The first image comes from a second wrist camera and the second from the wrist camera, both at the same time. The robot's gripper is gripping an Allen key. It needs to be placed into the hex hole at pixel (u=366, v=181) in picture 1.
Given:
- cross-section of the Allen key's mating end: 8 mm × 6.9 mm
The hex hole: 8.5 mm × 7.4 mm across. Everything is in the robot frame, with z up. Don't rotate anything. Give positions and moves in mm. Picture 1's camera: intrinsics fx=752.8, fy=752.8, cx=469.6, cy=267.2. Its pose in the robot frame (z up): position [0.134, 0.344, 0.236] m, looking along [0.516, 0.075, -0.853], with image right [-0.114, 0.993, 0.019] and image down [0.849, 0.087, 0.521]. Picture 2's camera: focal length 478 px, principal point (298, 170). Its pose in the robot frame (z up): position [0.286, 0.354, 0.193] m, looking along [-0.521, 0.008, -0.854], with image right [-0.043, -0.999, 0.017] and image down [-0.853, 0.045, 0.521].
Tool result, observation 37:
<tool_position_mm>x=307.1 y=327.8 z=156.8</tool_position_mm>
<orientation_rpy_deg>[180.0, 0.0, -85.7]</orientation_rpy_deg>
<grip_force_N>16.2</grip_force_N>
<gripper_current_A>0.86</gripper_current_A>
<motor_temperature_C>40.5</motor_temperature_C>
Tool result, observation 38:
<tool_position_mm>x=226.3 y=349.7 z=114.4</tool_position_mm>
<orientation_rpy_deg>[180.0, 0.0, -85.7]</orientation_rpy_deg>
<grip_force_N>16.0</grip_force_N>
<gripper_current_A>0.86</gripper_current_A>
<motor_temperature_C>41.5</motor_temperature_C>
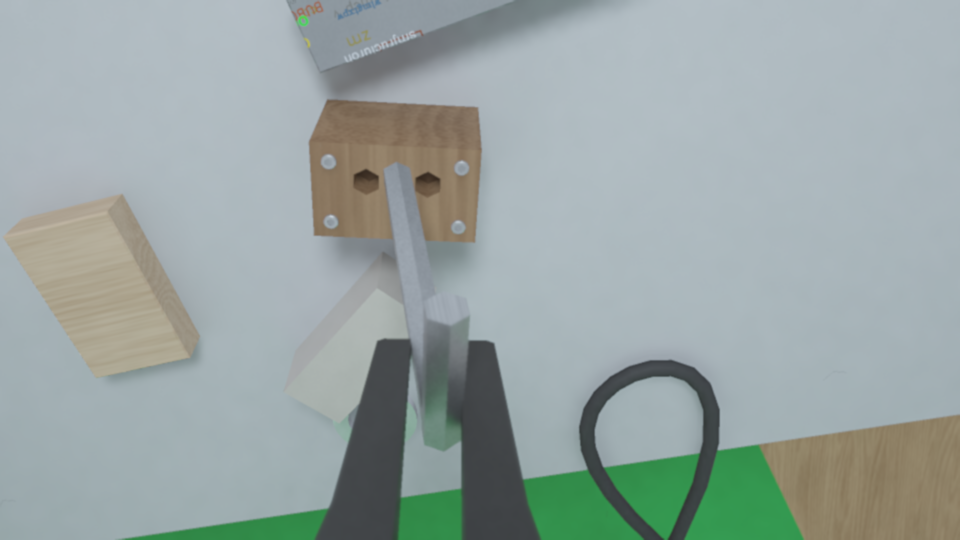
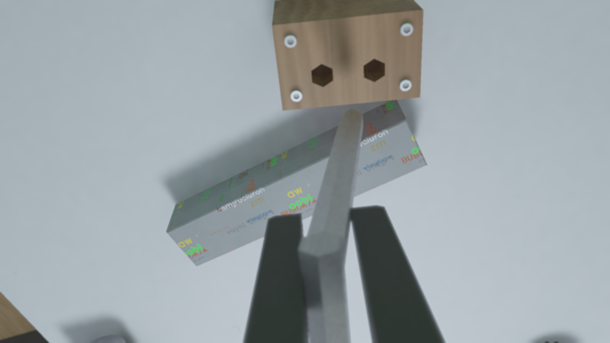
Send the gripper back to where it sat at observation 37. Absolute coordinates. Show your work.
Now at x=226.3 y=349.7 z=114.4
Move by x=80.8 y=-21.9 z=42.4
x: 226.3 + 80.8 = 307.1
y: 349.7 - 21.9 = 327.8
z: 114.4 + 42.4 = 156.8
=> x=307.1 y=327.8 z=156.8

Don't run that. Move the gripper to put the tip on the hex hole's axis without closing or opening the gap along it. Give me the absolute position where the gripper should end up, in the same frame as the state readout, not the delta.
x=237.0 y=340.6 z=114.4
